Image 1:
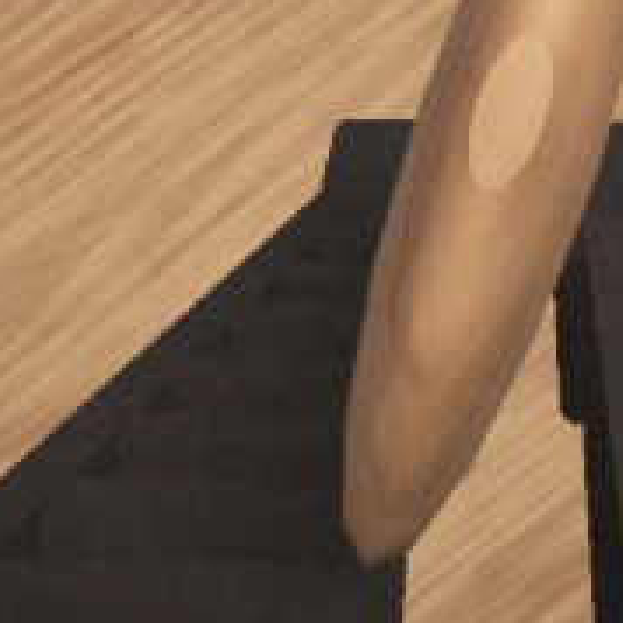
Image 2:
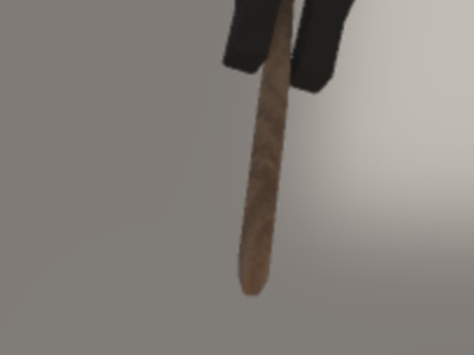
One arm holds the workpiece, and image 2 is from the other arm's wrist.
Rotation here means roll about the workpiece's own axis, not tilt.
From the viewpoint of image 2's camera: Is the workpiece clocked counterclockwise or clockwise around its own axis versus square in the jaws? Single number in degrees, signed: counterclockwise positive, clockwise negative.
18
